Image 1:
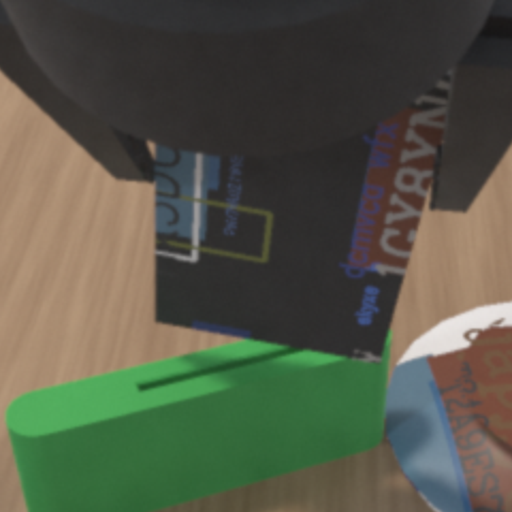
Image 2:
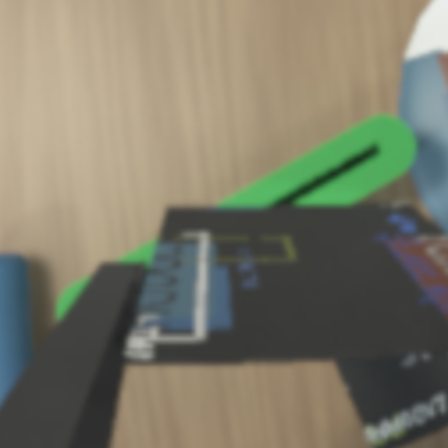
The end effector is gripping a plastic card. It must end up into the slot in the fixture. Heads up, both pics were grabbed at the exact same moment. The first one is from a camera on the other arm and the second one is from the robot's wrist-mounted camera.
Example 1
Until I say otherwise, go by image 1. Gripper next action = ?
Swing the plastic card's tail end 5° left and 12° away from the camera, pivoting on its tip. Turn it 29° counterclockwise, as seen from its tail end. Shift the plastic card 3.9 mm left. Then push it straight in.
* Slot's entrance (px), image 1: [252, 358]
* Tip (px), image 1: [268, 342]
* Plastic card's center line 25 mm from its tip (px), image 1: [277, 274]
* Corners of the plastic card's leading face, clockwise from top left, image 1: [161, 321], [374, 360], [374, 363], [160, 324]
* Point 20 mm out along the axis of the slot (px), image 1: [250, 294]
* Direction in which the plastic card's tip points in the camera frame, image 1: [-0.14, 0.59, 0.79]
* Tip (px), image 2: [289, 206]
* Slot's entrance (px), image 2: [273, 208]
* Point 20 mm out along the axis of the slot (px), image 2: [267, 211]
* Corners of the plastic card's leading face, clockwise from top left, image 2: [172, 206], [402, 201], [402, 205], [172, 210]
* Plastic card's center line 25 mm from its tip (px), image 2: [300, 234]
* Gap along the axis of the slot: 5.3 mm
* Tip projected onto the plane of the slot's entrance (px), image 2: [289, 206]
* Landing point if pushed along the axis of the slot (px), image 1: [268, 359]

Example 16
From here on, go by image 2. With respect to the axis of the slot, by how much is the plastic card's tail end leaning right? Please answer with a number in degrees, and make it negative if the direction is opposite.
7

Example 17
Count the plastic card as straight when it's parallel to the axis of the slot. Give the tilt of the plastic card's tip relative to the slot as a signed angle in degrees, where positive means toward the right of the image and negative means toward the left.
-7°

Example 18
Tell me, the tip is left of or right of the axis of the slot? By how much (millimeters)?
Right, 3.8 mm
